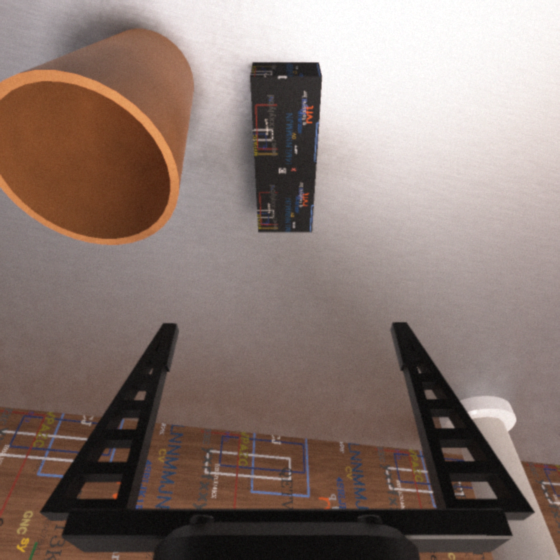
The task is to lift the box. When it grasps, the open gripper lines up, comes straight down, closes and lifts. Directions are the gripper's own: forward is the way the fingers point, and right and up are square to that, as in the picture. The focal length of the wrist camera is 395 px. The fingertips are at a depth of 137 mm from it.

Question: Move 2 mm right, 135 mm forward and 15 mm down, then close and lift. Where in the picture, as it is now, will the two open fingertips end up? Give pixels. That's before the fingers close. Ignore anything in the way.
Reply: [226, 171] and [346, 170]

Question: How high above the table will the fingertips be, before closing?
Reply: 32 mm

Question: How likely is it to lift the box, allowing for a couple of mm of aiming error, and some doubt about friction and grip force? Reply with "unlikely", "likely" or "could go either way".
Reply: unlikely

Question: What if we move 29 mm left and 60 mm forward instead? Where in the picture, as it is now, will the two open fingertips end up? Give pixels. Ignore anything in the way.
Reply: [139, 225] and [301, 224]

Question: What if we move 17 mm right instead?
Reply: [225, 326] and [439, 325]
